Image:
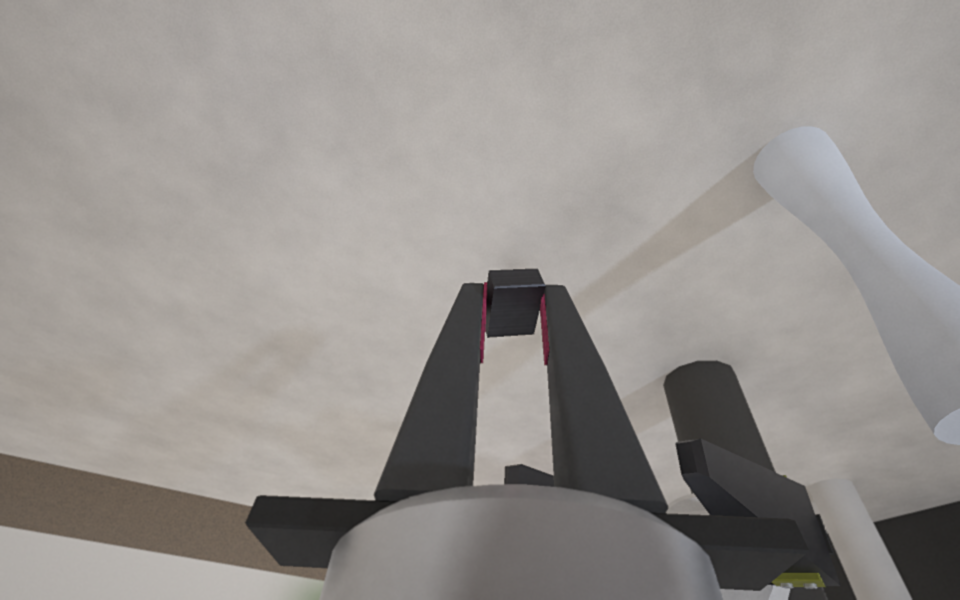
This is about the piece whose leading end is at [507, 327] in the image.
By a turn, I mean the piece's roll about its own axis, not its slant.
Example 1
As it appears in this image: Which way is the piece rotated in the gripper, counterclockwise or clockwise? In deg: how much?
13° counterclockwise

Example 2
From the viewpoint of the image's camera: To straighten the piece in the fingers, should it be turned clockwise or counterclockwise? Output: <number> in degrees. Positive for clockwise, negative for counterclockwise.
13
